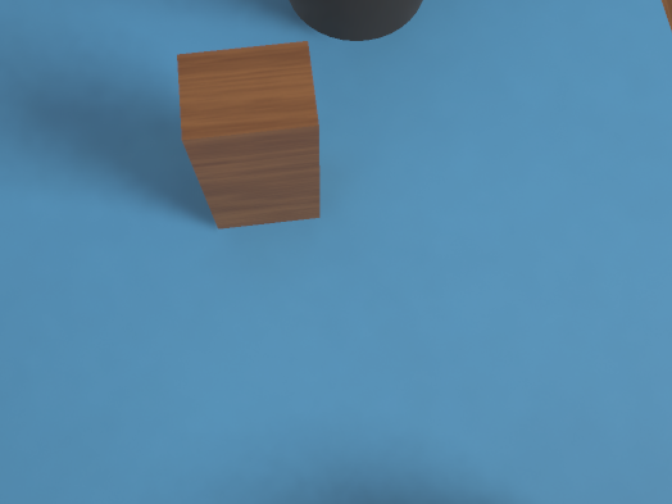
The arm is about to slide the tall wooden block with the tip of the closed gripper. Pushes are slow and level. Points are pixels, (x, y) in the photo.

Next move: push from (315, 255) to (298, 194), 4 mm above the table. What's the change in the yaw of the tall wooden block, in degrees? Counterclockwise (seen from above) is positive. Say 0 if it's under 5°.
15

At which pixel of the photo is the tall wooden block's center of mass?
(257, 146)

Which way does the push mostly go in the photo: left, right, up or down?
up
